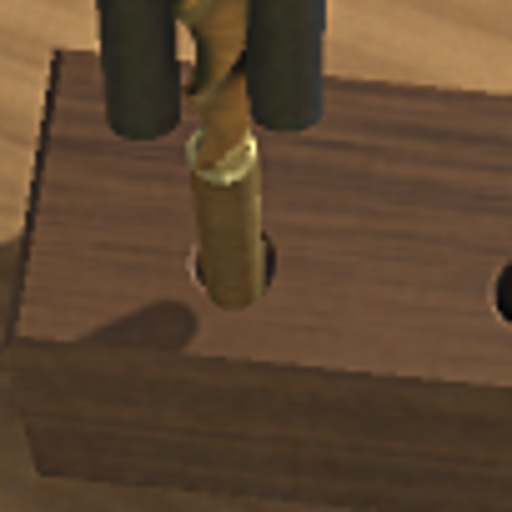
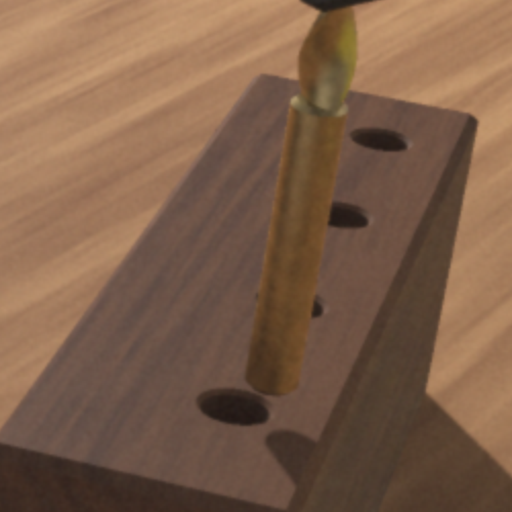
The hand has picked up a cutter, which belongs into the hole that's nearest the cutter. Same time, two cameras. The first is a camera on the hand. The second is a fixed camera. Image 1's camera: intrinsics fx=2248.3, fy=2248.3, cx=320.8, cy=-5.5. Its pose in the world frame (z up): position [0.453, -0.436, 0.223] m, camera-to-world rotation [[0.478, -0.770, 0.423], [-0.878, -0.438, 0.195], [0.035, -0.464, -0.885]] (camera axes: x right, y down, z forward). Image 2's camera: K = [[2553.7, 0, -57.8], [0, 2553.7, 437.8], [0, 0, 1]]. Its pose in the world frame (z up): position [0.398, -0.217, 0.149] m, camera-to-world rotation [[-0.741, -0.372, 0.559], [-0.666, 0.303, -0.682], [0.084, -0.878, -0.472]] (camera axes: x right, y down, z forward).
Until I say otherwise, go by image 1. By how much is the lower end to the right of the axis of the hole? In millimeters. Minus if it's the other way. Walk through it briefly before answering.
Lower end at (234, 282), hole at (233, 261)
Gap along the axis ≈ 2.8 mm
Pushed straight in, it lands at (234, 294)
Its miss has a component of 1.4 px to the right
Scale that way ≈ 11.61 px/mm
Offset = 1.4 / 11.61 = 0.1 mm
Answer: 0.1

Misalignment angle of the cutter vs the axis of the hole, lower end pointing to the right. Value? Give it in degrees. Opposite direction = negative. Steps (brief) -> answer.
Lower end at (234, 282)
50 mm back along its center line: (210, 20)
If it were straight, that would be at (234, 13)
The difference has a component of 24.7 px to the left
At about 15.38 px/mm, that's 24.7 / 15.38 = 1.6 mm
Its tail end leans asin(1.6 / 50) = 2° that way, so its lower end points to the right
Answer: 2

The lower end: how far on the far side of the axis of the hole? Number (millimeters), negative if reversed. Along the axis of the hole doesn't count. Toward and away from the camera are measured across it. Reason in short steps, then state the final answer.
Image 1: lower end at (234, 282), hole at (233, 261)
Image 2: lower end at (270, 385), hole at (235, 406)
Let g be the gap along the axis, d the offset away from image 1's camera, and s the offset to the right in image 1
s ≈ 0.1 mm
In image 1 it looks -1.8 mm out along the axis: 0.36 g + 0.93 d = -1.8
In image 2 it looks 2.5 mm out along the axis: 0.89 g + 0.02 d + 0.45 s = 2.5
Solving: g = 2.8 mm, d = -3.0 mm
Answer: -3.0

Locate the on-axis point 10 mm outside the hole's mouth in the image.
(233, 218)

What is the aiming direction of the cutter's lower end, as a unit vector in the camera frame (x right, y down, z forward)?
[0.00, 0.45, 0.89]

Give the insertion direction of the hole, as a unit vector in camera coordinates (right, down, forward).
[-0.03, 0.46, 0.89]

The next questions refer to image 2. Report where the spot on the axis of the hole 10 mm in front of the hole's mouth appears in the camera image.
(250, 311)

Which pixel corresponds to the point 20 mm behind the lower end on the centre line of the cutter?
(304, 192)

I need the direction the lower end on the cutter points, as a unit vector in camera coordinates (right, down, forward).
[-0.09, 0.86, 0.50]

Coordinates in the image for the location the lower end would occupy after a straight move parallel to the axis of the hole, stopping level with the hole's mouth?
(266, 411)

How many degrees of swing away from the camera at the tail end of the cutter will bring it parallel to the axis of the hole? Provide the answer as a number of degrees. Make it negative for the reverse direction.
2
